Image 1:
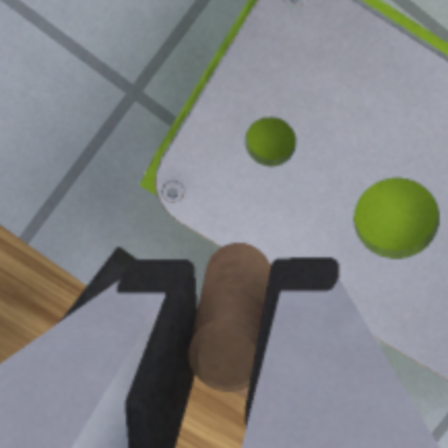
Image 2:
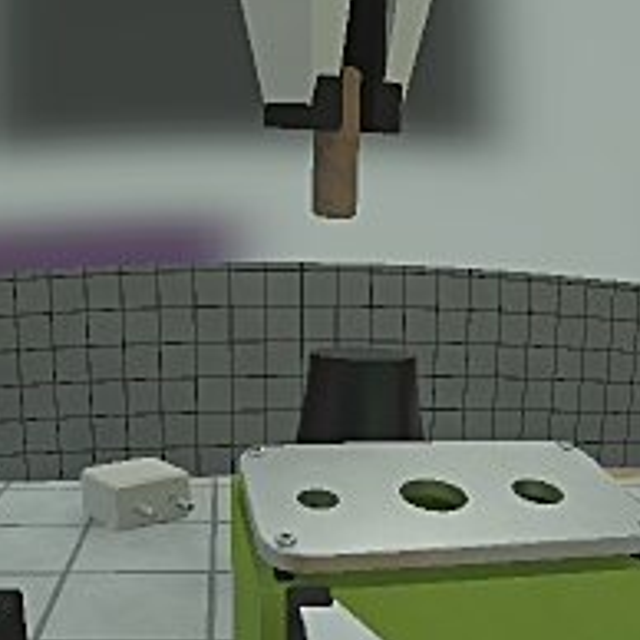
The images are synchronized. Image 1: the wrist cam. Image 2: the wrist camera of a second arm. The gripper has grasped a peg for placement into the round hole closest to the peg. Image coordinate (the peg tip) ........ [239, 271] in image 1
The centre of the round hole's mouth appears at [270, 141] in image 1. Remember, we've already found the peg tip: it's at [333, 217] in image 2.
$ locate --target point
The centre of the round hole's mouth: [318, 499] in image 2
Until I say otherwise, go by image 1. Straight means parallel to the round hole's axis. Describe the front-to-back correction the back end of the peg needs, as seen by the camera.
Leaning away from the camera
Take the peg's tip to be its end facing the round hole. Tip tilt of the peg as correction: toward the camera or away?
As correction, the tip should be tilted 5° toward the camera.
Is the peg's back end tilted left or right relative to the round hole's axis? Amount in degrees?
Right, 2 degrees
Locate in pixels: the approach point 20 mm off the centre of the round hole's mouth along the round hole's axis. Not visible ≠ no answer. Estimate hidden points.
[263, 172]
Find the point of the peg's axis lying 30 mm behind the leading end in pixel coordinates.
[229, 349]
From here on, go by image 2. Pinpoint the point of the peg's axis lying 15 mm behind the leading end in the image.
[335, 148]
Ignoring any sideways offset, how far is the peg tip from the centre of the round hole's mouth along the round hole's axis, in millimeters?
67.6 mm
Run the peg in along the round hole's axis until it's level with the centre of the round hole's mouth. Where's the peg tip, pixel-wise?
[317, 498]
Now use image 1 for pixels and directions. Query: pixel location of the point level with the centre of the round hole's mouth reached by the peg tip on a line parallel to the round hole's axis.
[270, 141]
